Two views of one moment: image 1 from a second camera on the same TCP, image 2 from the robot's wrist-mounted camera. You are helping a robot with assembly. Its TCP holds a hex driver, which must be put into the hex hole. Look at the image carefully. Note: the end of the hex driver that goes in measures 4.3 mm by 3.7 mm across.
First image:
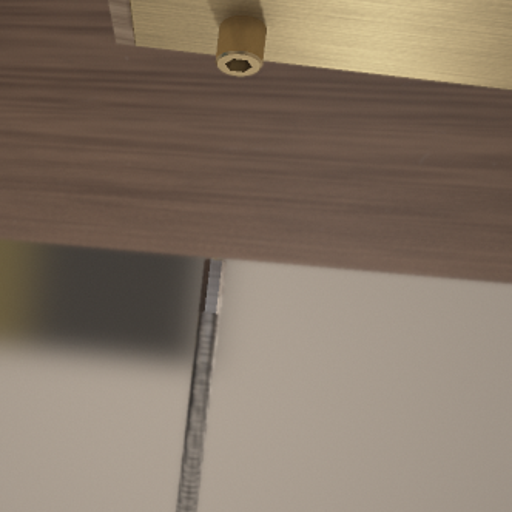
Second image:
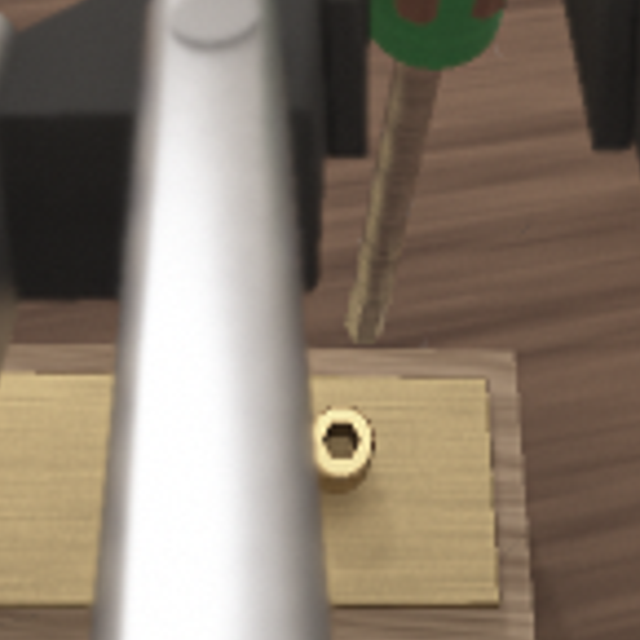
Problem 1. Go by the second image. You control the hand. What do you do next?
It's lined up and straight, so guide it straight in.
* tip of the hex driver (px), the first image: (215, 259)
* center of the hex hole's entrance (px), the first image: (238, 65)
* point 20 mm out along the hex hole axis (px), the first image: (225, 179)
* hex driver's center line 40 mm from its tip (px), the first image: (191, 466)
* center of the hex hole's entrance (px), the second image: (341, 440)
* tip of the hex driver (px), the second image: (364, 326)
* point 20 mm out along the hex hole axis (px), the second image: (353, 378)
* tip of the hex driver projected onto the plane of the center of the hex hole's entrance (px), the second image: (341, 439)
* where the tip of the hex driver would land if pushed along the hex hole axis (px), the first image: (238, 65)
